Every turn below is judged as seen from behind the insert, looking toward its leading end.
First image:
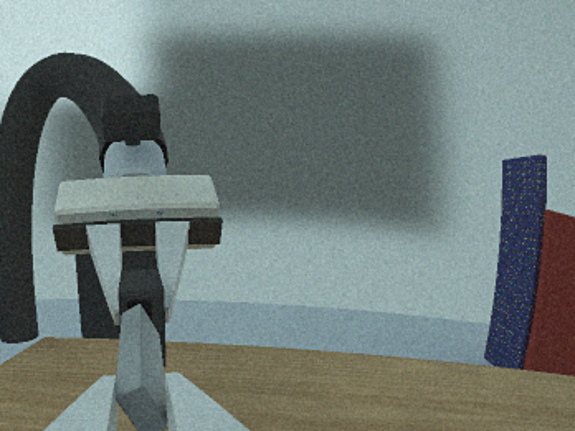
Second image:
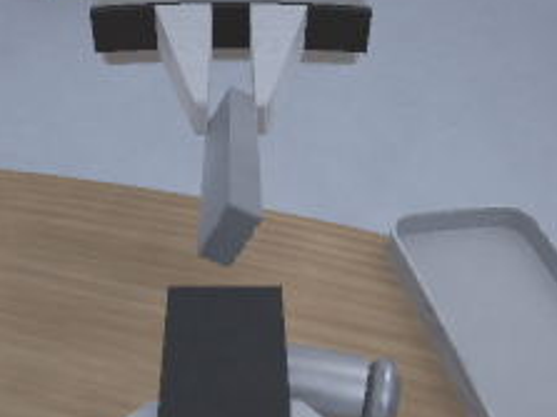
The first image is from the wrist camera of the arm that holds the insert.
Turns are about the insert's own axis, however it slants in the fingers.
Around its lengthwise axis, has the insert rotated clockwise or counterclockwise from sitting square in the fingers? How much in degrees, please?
counterclockwise, 28°
